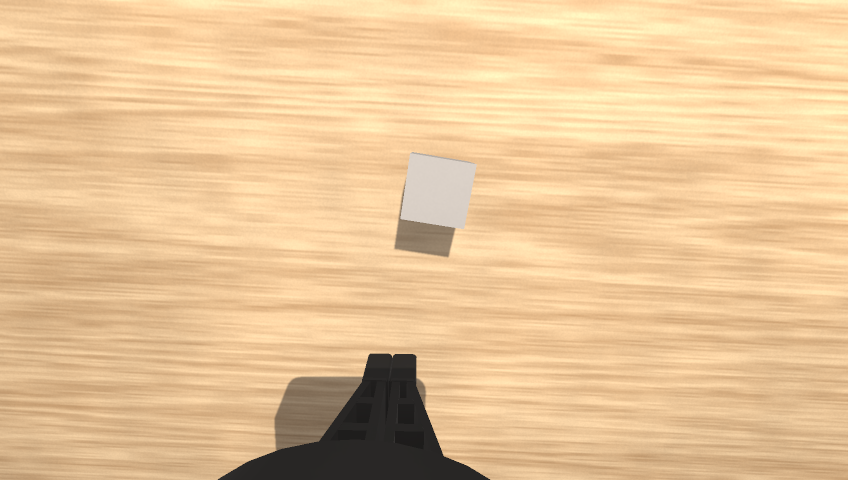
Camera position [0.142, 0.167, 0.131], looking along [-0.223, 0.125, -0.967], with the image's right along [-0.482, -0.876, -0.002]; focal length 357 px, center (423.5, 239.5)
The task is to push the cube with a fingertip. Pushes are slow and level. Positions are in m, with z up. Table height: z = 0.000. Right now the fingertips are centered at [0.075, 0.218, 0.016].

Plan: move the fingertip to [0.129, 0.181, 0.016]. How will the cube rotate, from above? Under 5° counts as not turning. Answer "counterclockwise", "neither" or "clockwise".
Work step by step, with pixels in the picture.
The push goes from [392, 376] to [407, 202].
In the picture, it goes mostly up.
The center of mass is at [436, 188].
The push's line passes left of the center of mass.
Pushing up, left of the center of mass, turns it clockwise.
Answer: clockwise
